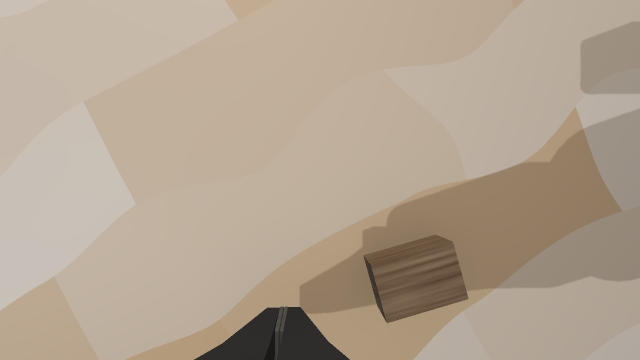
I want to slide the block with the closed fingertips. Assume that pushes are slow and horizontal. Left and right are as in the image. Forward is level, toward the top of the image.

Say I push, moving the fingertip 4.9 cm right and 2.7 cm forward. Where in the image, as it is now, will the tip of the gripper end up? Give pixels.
[399, 256]

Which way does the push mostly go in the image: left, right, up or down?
right

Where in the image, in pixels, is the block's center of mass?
[412, 275]

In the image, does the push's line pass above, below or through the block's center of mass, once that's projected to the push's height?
Above it

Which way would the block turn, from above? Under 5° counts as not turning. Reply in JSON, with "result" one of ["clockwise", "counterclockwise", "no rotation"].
{"result": "clockwise"}

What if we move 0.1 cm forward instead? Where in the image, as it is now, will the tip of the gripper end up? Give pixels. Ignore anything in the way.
[284, 319]
